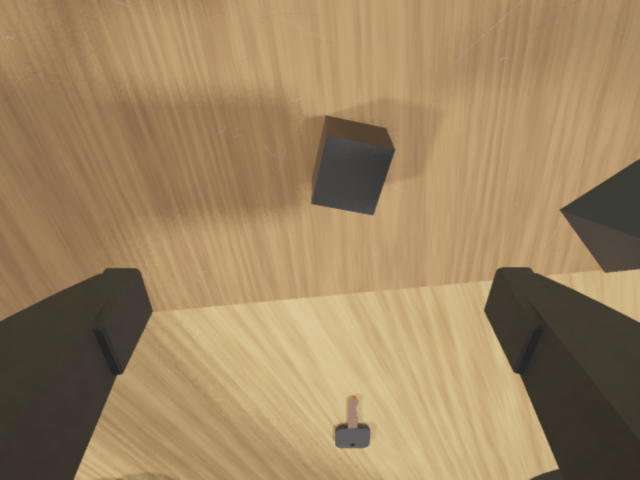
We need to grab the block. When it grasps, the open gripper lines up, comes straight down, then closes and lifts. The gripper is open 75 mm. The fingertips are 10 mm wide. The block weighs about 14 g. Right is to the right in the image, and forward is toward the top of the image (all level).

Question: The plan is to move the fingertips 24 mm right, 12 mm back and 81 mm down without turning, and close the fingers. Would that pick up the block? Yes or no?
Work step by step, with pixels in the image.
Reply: Open fingertips: [284, 179] and [470, 179]
Their height above the table: 7 mm
Way in: clear.
The fingers overlap it by 15 mm from their tips.
Width at the pads: 24 mm
Once gripped, the pads press on it head-on.
Weight: about 14 g
Center of mass: [349, 165], 9 mm horizontally from the middle of where it's gripped
The pads can hold that.
Answer: Yes

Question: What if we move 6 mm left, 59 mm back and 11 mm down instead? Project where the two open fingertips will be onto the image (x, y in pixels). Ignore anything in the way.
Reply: [184, 406] and [415, 405]

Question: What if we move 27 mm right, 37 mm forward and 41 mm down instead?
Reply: [277, 70] and [574, 70]

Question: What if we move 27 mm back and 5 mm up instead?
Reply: [166, 386] and [470, 385]

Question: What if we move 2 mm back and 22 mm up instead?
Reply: [105, 382] and [531, 381]
